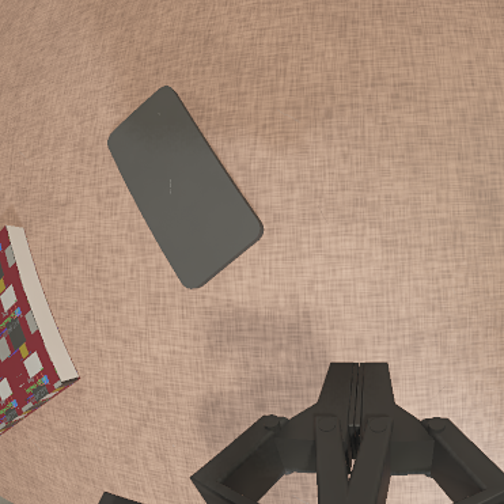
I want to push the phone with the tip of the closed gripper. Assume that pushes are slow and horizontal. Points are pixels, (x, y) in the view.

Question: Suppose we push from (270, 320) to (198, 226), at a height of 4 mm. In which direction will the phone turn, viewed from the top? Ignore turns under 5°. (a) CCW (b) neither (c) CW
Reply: b
